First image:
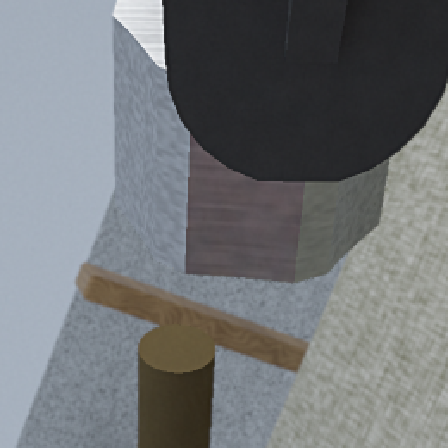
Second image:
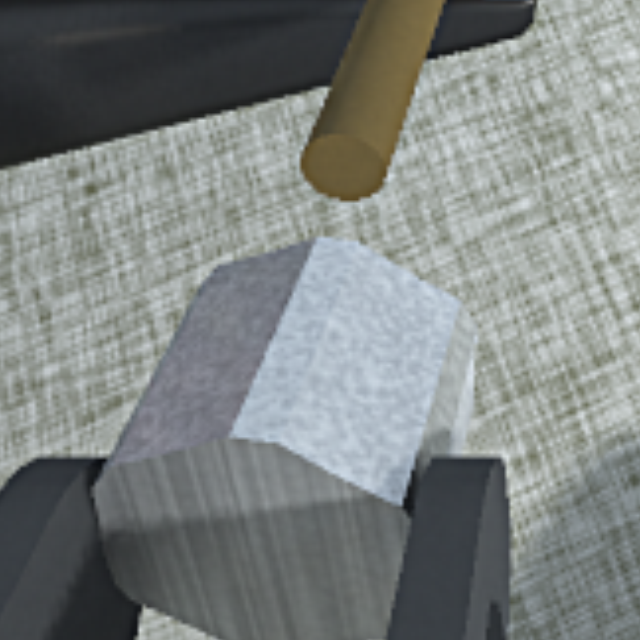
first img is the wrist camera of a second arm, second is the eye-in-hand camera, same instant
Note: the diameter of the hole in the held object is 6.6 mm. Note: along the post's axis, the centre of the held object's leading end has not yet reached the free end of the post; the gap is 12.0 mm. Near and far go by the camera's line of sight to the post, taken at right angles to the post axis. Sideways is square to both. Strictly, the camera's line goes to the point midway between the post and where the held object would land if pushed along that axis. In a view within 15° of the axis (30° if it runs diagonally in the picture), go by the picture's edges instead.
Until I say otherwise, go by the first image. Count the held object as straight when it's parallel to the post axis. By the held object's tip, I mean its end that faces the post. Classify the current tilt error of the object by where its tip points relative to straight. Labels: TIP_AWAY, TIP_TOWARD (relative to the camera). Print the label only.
TIP_AWAY

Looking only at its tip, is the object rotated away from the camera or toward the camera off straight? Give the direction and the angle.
Away from the camera, 2.6°

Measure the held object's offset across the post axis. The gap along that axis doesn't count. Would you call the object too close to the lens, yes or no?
No

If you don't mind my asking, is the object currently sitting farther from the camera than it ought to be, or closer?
farther

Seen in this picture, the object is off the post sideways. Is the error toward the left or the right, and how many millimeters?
Toward the right, 4.9 mm

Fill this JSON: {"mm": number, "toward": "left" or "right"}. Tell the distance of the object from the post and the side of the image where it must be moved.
{"mm": 4.9, "toward": "left"}

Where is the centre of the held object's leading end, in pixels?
(247, 207)

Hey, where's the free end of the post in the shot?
(176, 347)

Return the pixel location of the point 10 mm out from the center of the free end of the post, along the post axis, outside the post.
(180, 243)

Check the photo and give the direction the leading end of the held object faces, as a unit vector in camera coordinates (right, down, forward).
[-0.03, 0.75, 0.66]

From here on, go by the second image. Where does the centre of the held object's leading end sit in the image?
(340, 345)

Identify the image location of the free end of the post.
(343, 168)

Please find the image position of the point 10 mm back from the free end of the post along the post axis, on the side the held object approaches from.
(306, 267)

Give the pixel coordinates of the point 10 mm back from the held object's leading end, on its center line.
(291, 473)

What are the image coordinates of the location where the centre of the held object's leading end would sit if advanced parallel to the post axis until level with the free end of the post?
(380, 221)

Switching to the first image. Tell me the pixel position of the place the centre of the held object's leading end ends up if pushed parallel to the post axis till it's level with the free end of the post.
(238, 332)

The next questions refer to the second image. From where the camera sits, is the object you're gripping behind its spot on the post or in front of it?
Behind

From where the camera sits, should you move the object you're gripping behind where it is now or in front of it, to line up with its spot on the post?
In front
